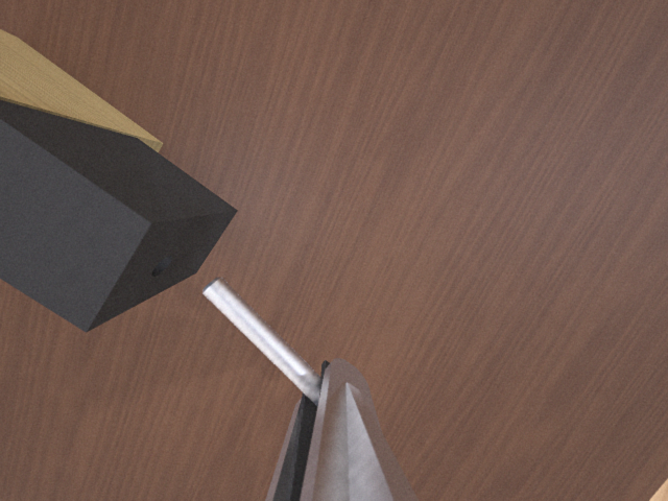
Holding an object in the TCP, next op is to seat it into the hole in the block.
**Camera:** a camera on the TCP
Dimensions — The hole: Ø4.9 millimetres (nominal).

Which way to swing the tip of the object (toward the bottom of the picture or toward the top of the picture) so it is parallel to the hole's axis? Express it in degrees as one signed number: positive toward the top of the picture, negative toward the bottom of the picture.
-10
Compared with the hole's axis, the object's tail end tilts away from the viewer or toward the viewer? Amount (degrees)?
6° away
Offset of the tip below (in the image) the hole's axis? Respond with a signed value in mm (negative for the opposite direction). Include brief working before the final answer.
Tip at [210, 283], hole at [162, 266]
Gap along the axis ≈ 9.1 mm
Pushed straight in, it lands at [170, 255]
Its miss has a component of 13.3 px toward the top of the picture
Scale that way ≈ 5.63 px/mm
Offset = 13.3 / 5.63 = 2.4 mm
So: -2.4
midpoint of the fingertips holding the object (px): [331, 383]
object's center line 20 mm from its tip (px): [280, 353]
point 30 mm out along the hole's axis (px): [290, 352]
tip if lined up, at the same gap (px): [202, 293]
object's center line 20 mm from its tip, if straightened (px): [293, 340]
